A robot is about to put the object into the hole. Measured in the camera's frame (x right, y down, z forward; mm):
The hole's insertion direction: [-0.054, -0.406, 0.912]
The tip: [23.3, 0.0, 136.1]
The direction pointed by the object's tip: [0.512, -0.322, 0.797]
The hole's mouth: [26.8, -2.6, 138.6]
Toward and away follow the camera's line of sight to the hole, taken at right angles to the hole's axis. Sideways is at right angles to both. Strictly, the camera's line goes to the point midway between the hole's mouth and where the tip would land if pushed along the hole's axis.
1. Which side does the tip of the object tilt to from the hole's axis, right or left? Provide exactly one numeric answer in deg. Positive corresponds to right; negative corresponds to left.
+28

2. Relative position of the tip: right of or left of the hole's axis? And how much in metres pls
0.004 m left

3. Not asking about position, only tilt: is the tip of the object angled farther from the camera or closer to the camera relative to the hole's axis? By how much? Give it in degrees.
20 deg farther
